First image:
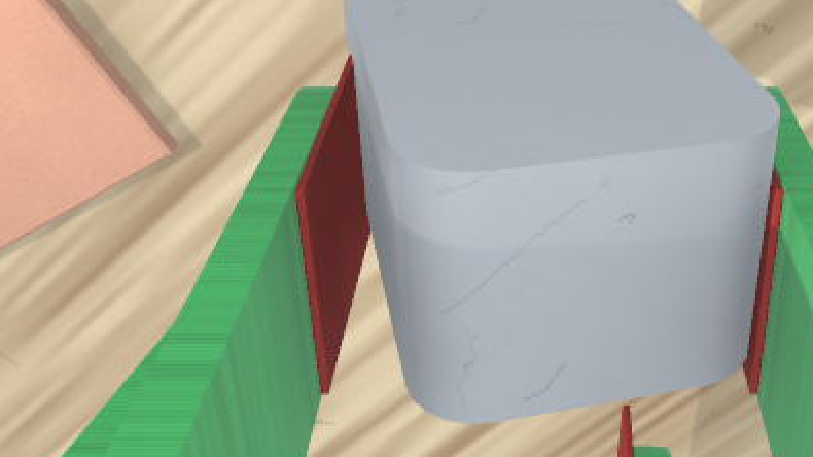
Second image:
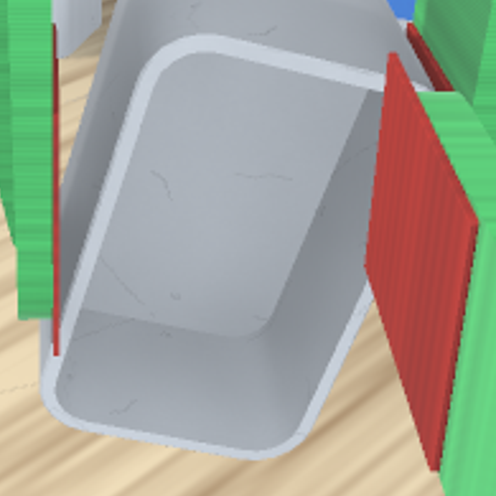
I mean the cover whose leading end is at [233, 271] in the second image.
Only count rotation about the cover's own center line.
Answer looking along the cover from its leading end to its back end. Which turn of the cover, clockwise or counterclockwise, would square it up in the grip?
counterclockwise
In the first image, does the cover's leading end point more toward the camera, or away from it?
away
